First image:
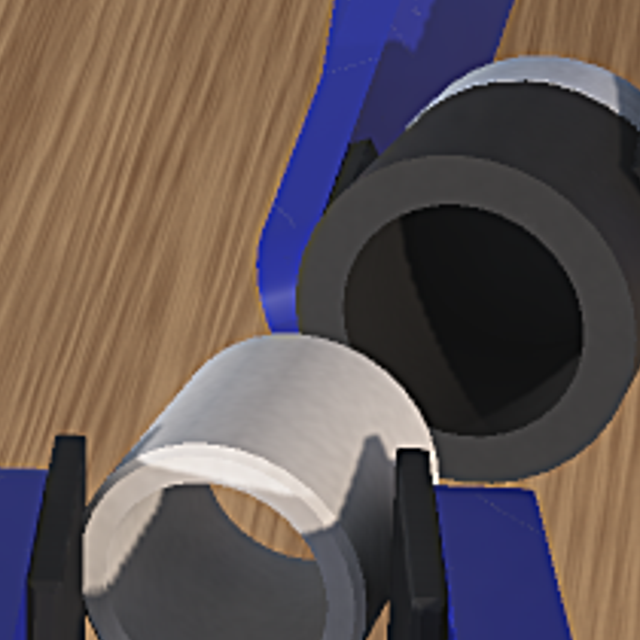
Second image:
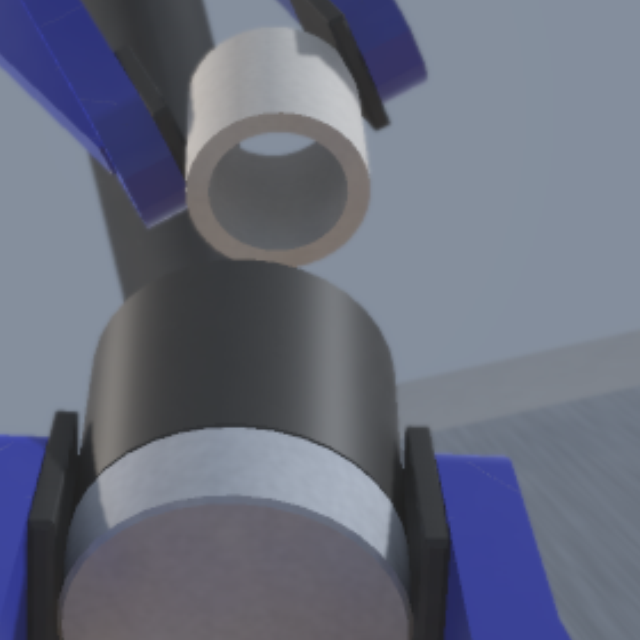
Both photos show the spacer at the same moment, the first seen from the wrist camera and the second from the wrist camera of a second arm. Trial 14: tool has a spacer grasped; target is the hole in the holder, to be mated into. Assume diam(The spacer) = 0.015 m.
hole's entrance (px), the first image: (461, 321)
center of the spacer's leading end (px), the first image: (302, 463)
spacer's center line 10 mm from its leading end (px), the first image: (247, 543)
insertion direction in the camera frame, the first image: [0.39, -0.26, 0.88]
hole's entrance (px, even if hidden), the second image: (242, 383)
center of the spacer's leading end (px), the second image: (278, 192)
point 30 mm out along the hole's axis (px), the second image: (250, 159)
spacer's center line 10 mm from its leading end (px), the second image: (274, 130)
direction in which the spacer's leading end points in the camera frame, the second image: [-0.03, 0.50, -0.87]
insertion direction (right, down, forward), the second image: [-0.06, 0.51, -0.86]
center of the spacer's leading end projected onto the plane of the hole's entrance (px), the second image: (276, 372)
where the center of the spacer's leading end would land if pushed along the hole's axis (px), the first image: (420, 314)
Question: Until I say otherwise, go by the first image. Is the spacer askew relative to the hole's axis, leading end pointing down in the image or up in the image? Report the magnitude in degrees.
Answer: 0°
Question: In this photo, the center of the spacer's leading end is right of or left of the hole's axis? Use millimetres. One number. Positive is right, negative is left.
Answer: -2.6
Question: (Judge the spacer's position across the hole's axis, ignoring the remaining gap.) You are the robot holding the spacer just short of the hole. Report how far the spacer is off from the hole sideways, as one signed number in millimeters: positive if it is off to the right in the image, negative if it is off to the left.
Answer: -2.6 mm
